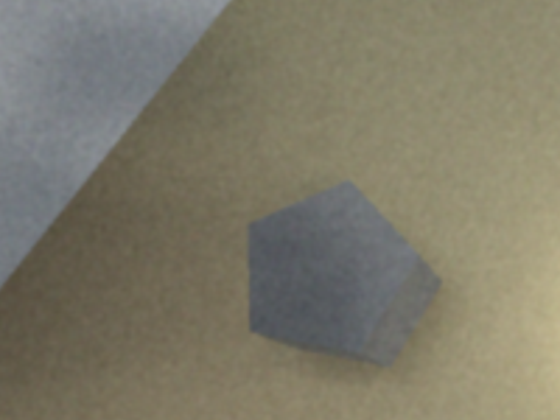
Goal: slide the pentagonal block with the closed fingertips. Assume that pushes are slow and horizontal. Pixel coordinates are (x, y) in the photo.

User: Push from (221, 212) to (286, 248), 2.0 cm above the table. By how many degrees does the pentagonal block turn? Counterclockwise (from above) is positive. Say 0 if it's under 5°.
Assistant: 0

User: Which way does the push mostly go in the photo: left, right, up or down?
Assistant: right
